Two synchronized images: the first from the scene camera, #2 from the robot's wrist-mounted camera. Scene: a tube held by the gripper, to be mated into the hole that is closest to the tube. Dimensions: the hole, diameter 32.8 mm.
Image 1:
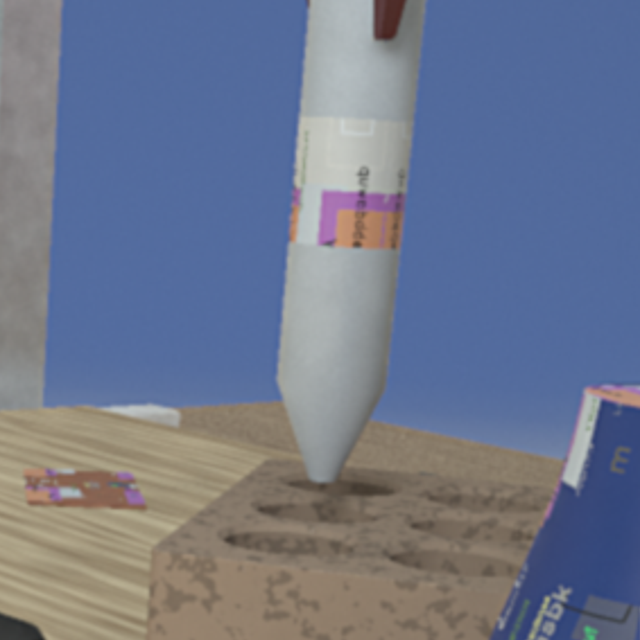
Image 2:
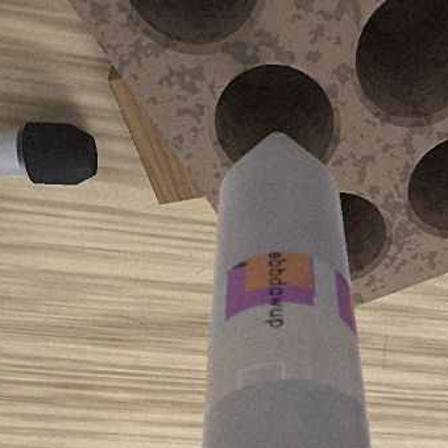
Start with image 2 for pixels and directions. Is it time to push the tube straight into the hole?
Yes. It's lined up and straight, so guide it straight in.
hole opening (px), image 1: (317, 509)
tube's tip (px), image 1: (322, 479)
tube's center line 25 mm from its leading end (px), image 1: (331, 388)
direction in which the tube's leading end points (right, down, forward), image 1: [-0.06, 0.96, 0.26]
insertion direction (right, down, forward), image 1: [-0.05, 0.96, 0.26]
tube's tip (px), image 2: (277, 145)
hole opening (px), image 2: (274, 128)
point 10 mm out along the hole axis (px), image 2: (275, 148)
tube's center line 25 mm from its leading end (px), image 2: (279, 200)
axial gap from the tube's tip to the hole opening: 8.3 mm
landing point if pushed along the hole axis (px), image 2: (277, 128)
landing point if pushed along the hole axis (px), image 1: (319, 509)
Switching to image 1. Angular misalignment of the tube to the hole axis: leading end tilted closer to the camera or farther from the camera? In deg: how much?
0 degrees
